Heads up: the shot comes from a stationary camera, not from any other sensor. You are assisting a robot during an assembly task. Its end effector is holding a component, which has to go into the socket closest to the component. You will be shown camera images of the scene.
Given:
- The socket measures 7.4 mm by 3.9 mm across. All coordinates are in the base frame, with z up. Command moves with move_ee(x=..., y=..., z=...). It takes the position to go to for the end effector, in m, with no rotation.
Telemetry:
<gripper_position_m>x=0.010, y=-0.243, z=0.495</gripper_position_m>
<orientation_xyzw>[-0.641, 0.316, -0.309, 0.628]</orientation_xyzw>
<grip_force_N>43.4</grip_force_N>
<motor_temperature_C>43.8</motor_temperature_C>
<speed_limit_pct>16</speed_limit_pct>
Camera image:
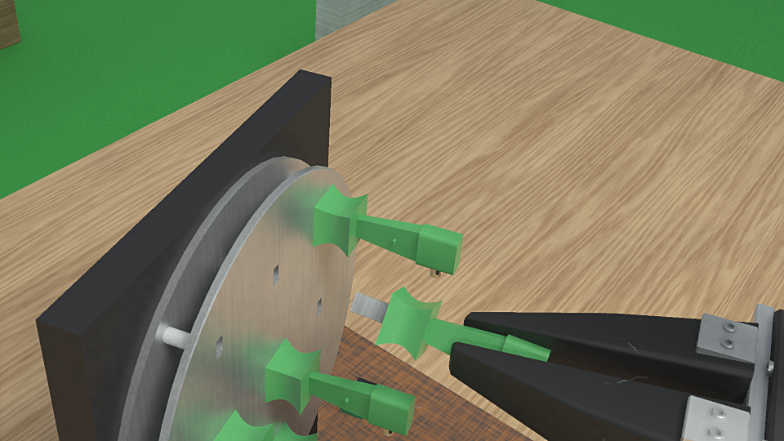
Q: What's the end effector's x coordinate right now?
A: 0.010 m
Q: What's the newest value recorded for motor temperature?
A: 43.8 C
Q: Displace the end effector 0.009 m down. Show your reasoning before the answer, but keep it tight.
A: Now at x=0.010, y=-0.243, z=0.495
Move by x=0.000, y=0.000, z=-0.009
x: 0.010 + 0.000 = 0.010
y: -0.243 + 0.000 = -0.243
z: 0.495 - 0.009 = 0.486
=> move_ee(x=0.010, y=-0.243, z=0.486)
